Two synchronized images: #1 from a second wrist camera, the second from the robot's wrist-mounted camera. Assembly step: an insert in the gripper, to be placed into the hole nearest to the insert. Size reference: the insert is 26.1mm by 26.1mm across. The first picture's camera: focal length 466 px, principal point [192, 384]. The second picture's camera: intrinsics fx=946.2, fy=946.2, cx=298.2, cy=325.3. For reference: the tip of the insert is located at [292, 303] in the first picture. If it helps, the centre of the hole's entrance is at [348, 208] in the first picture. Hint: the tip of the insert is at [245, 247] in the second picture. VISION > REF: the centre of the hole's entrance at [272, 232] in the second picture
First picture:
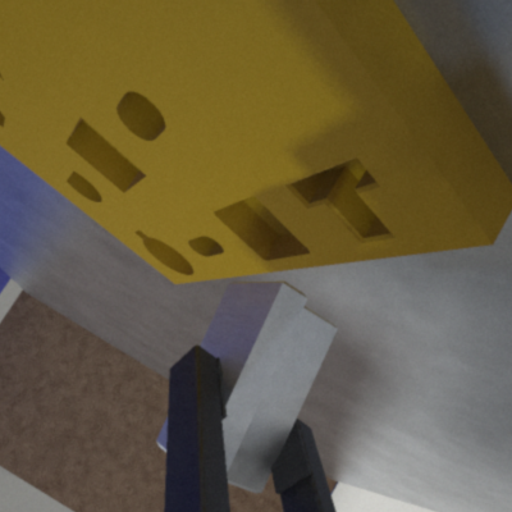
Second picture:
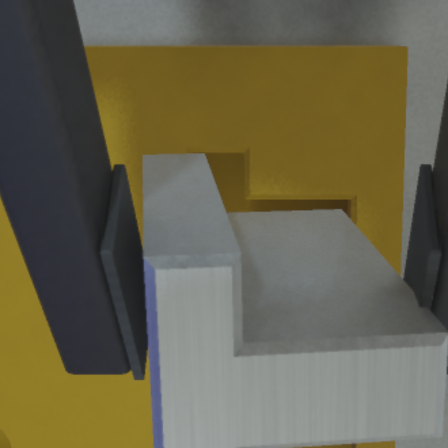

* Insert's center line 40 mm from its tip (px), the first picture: [228, 441]
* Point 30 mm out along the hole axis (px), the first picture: [296, 295]
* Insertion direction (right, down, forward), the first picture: [0.52, -0.85, 0.11]
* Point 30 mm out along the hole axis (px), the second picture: [267, 274]
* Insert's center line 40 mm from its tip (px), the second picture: [287, 357]
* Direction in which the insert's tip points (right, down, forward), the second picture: [-0.15, -0.34, 0.93]
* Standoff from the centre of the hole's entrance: 34.5 mm
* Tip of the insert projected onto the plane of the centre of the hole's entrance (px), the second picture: [256, 204]
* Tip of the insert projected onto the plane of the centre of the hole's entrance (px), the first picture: [355, 197]
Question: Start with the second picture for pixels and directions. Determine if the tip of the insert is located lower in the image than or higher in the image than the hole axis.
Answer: Higher
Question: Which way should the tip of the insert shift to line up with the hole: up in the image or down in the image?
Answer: Down
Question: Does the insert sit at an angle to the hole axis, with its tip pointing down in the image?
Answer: No
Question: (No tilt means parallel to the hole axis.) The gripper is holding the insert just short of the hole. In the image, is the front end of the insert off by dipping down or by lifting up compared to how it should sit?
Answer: up
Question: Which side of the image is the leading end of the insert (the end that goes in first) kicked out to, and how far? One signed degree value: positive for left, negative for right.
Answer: 9°
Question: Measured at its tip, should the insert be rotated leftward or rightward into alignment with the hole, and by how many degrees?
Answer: Rightward, 9°
